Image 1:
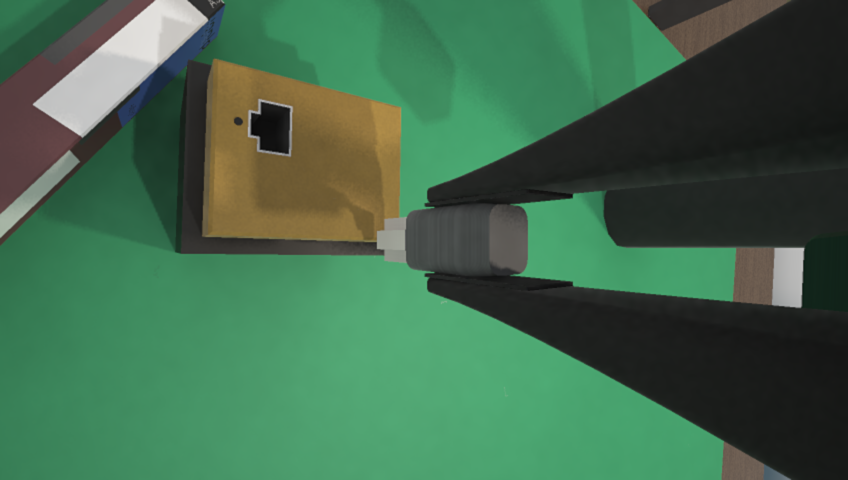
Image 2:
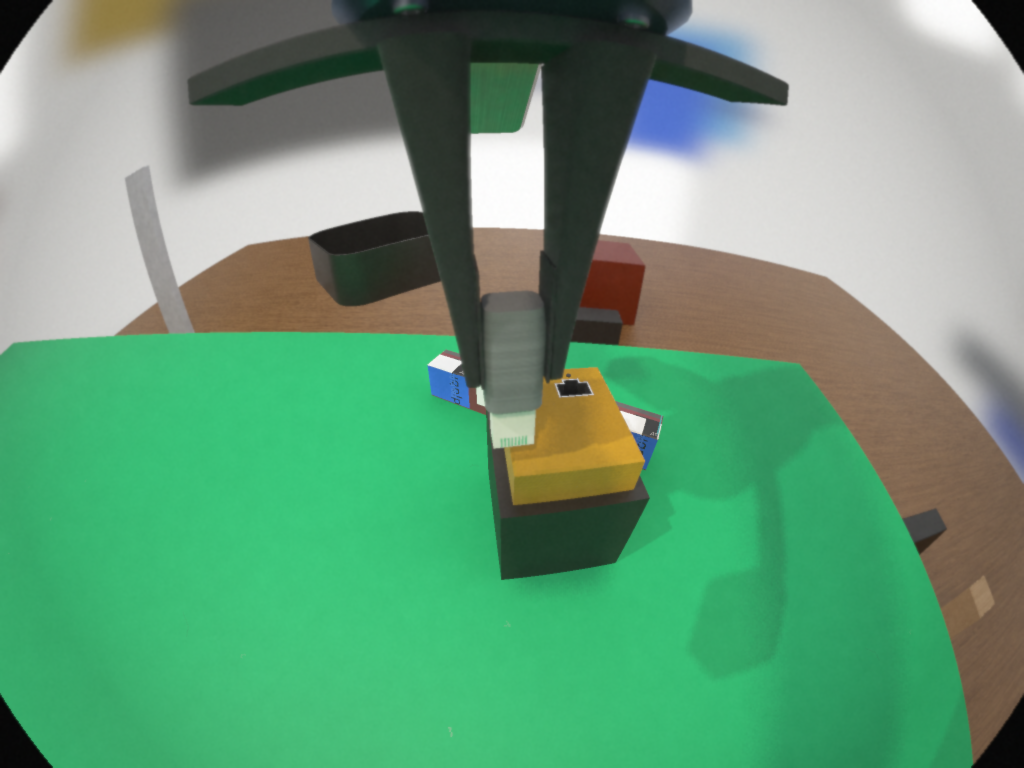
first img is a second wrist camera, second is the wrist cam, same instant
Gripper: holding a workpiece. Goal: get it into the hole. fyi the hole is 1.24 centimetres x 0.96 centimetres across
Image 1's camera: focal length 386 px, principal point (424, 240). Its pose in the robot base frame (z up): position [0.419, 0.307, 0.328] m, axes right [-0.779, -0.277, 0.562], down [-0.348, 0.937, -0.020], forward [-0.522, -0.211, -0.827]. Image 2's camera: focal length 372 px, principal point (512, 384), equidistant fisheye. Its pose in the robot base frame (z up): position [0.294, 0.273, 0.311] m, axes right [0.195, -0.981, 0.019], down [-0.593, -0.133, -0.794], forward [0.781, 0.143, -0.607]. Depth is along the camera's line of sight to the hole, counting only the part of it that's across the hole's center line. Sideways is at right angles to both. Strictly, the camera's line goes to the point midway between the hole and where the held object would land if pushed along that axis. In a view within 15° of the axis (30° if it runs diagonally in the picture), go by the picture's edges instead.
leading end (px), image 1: (394, 239)
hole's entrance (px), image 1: (275, 128)
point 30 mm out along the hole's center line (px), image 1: (312, 88)
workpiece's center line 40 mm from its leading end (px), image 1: (495, 239)
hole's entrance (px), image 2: (574, 389)
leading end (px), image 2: (512, 438)
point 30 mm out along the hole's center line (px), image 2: (584, 319)
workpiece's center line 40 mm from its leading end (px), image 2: (512, 314)
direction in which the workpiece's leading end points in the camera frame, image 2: [0.00, 0.79, 0.61]
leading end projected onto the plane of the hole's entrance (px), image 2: (511, 457)
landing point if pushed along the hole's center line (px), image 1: (380, 240)
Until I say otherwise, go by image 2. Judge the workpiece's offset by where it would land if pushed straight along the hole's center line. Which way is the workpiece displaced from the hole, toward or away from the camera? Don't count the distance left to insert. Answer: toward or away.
toward
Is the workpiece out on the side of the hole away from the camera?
No
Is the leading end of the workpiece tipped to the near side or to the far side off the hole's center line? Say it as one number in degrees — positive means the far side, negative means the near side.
0.6
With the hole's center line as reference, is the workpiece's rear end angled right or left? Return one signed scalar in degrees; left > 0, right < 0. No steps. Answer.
1.0
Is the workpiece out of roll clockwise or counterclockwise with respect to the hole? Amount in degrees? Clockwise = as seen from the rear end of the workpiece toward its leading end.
counterclockwise, 1.8°
